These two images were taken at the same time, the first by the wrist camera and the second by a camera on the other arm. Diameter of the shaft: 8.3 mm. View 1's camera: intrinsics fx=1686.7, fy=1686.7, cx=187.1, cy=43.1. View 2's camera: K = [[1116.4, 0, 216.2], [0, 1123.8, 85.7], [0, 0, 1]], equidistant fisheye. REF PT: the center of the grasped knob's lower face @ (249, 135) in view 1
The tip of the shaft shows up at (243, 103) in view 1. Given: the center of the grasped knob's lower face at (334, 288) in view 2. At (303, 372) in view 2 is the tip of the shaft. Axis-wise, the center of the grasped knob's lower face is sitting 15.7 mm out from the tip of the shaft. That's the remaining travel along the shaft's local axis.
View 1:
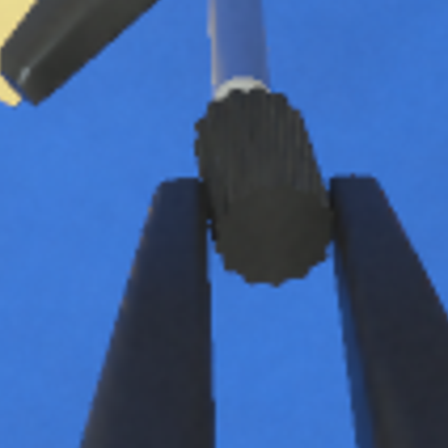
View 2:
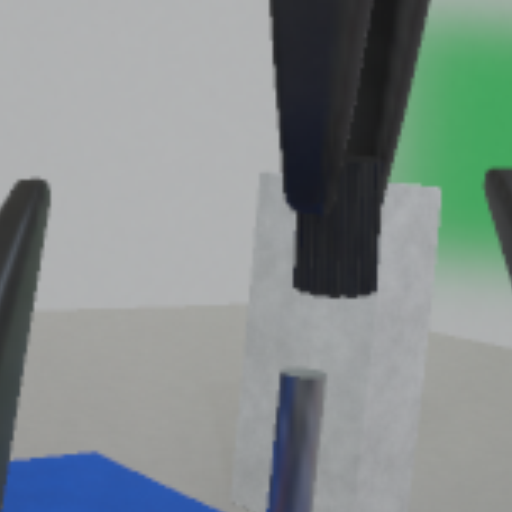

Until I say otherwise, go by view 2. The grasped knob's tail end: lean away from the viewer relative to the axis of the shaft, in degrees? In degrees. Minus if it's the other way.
-5

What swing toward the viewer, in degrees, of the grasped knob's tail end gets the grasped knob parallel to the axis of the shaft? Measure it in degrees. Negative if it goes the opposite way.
-5

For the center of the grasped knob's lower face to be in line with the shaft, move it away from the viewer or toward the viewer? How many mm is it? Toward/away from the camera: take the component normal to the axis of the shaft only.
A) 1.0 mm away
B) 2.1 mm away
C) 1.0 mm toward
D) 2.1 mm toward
B

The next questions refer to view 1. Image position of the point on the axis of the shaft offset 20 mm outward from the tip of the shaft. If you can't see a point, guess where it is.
(248, 182)

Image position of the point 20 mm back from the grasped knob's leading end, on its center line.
(271, 222)

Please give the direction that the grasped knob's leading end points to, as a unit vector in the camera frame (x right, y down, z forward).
[-0.10, -0.47, 0.88]

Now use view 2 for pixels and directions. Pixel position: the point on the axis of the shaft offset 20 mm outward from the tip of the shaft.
(314, 261)

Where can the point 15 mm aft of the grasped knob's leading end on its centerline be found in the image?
(339, 203)

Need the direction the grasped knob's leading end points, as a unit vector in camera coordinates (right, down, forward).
[-0.04, 1.00, 0.03]

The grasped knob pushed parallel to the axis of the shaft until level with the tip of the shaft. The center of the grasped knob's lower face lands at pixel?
(326, 377)

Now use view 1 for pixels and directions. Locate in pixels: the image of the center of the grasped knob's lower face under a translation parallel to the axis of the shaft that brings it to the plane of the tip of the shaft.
(244, 75)
